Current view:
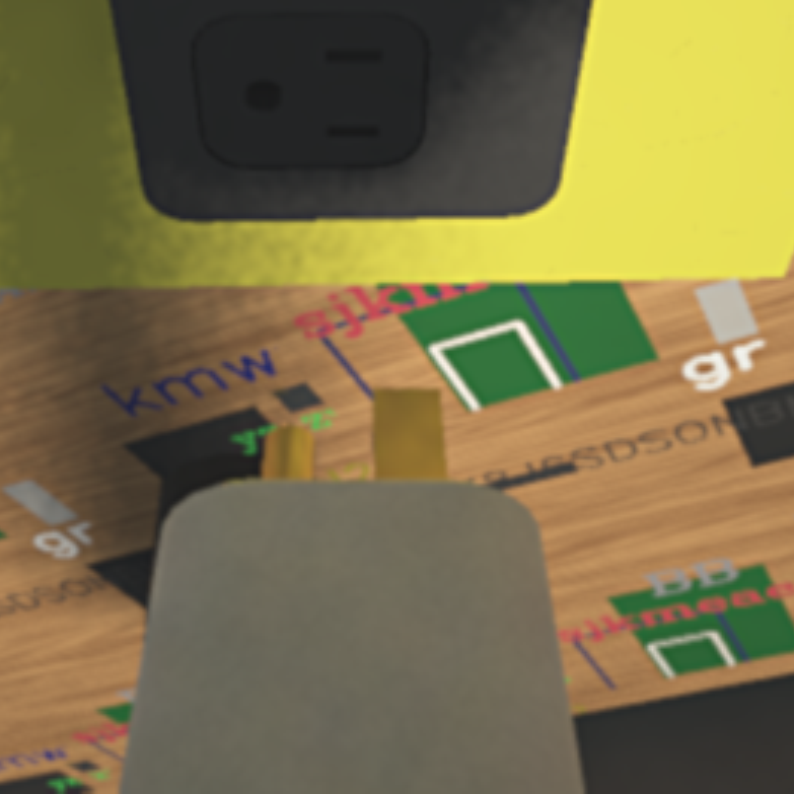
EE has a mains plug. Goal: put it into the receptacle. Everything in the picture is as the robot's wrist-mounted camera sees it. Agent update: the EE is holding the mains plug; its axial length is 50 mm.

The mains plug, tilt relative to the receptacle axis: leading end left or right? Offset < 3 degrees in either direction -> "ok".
ok
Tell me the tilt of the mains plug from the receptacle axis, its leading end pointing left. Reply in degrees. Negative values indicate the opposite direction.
-1.3
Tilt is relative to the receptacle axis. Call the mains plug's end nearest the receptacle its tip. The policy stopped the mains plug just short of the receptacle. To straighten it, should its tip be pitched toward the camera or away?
Its tip should be pitched toward the camera.
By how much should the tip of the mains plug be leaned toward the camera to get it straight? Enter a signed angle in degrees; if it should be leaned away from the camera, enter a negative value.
11.8°
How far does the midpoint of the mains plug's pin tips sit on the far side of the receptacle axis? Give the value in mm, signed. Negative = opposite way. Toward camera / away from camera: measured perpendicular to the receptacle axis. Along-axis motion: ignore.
3.6
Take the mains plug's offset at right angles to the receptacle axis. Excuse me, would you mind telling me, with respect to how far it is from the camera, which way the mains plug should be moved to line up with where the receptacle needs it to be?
Nearer the camera
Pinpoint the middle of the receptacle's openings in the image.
(311,95)
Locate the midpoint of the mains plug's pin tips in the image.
(351,438)
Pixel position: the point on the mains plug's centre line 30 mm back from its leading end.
(351,748)
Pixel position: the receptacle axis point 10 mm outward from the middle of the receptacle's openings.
(311,153)
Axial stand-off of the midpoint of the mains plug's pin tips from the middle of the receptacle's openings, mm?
44.9 mm
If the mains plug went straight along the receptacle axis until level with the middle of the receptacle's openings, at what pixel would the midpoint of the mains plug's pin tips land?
(343,116)
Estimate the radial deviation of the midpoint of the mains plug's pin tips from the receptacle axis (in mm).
5.3 mm
